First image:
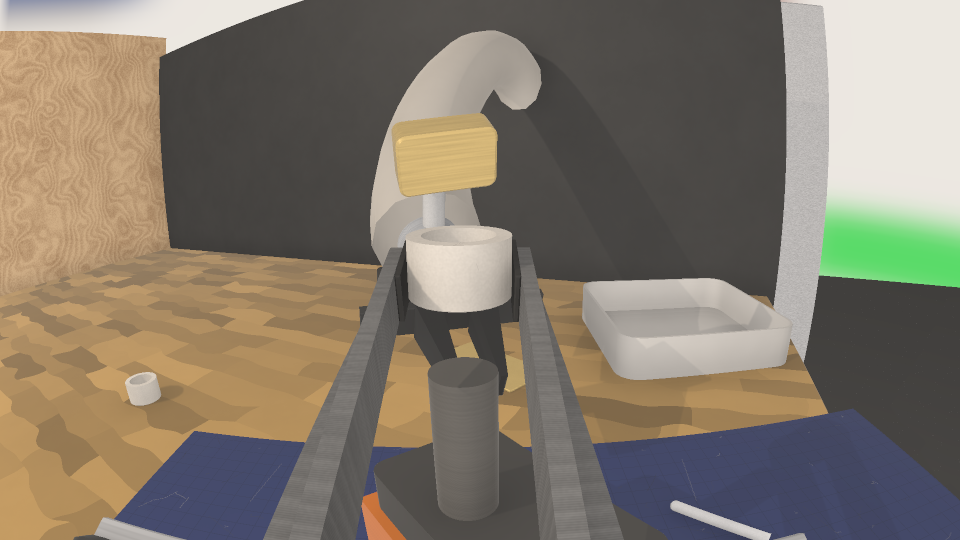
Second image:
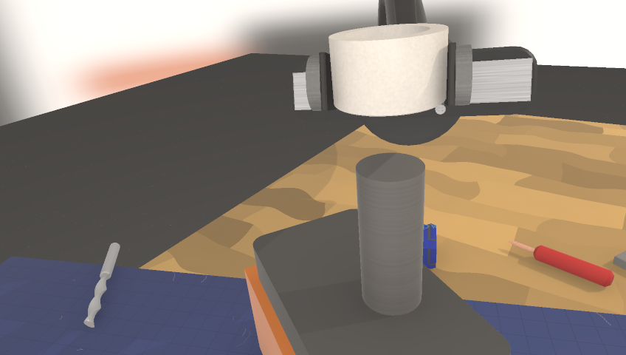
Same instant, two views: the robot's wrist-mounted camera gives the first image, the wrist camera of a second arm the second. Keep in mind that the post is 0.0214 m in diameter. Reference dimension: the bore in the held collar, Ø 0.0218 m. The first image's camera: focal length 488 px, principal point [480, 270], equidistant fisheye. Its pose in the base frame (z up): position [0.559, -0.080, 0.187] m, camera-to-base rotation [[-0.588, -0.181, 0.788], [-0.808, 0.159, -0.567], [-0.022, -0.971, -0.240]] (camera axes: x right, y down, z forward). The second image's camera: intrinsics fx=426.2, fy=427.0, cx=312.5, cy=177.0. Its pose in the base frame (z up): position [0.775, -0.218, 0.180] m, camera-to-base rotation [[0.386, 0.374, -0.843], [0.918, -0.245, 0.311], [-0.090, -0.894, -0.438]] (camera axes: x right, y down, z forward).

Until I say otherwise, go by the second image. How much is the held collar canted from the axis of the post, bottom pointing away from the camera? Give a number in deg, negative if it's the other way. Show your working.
If it were straight, the held collar would be seen about 74° from end-on
It's seen about 75° from end-on
Its top leans 75 - 74 = 1° away from the camera, so its bottom points toward the camera
Answer: -1
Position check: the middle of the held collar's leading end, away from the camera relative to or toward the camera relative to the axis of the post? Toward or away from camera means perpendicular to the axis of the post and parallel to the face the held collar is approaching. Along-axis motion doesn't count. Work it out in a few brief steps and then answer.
The second image: bottom at [388, 100], post at [389, 166]
The first image: bottom at [460, 295], post at [462, 371]
Let g be the gap along the axis, d the offset away from the second image's camera, and s the offset to the right in the second image
s ≈ -0.1 mm
In the second image it looks 18.4 mm out along the axis: 0.91 g + 0.42 d = 18.4
In the first image it looks 22.6 mm out along the axis: 0.9 g - 0.43 d - 0.01 s = 22.6
Solving: g = 22.6 mm, d = -5.2 mm
Answer: Toward
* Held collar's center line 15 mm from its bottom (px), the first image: [459, 245]
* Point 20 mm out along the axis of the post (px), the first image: [460, 308]
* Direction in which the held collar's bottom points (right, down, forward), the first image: [0.01, 0.97, 0.26]
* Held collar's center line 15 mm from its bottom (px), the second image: [387, 44]
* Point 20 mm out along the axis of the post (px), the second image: [389, 104]
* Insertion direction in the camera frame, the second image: [0.09, 0.89, 0.44]
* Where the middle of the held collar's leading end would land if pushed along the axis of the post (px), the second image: [389, 173]
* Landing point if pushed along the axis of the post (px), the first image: [462, 364]
